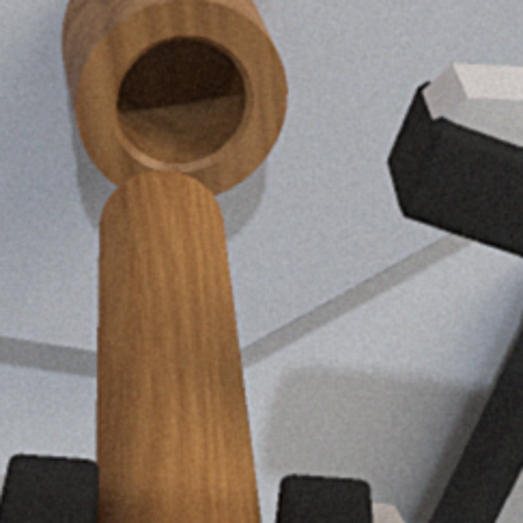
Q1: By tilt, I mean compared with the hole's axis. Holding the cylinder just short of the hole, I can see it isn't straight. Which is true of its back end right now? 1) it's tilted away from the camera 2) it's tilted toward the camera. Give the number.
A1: 2
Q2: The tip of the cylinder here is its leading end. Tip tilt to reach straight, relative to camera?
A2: 4° toward the camera.
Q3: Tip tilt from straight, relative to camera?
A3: 4° away from the camera.
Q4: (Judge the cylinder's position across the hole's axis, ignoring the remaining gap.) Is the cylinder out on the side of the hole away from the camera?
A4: Yes
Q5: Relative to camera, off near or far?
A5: Far
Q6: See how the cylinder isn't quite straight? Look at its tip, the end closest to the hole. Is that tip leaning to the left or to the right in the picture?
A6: Right
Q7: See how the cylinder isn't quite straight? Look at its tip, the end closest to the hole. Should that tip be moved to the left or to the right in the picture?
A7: Left
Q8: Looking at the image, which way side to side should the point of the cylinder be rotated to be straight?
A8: Left
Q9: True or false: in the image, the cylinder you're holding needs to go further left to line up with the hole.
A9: False
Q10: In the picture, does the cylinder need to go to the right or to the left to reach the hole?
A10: It needs to go to the right.
